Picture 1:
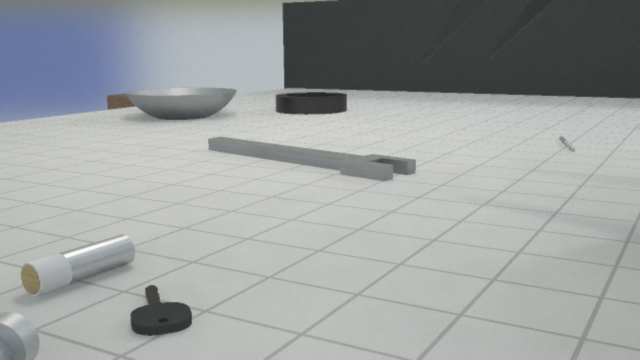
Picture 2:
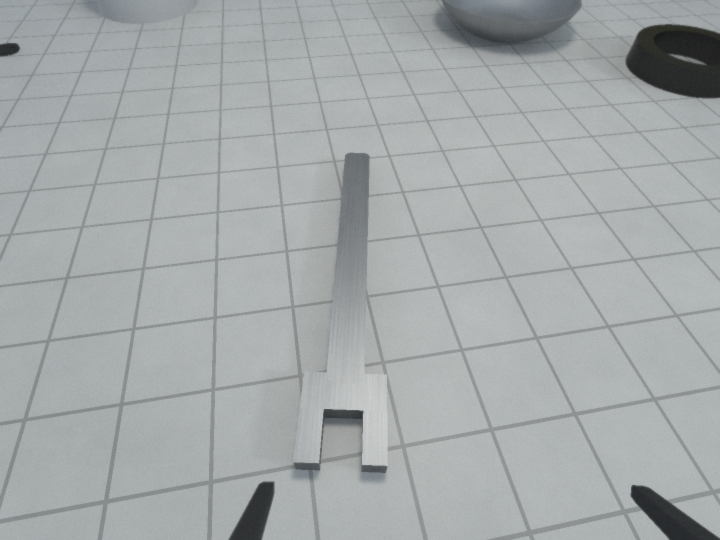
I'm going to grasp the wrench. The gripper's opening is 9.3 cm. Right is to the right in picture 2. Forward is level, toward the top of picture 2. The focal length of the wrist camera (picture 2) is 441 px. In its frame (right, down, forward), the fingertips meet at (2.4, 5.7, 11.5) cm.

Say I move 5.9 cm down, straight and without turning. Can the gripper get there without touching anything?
Yes.

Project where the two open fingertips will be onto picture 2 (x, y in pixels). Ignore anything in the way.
(295, 528) and (551, 530)
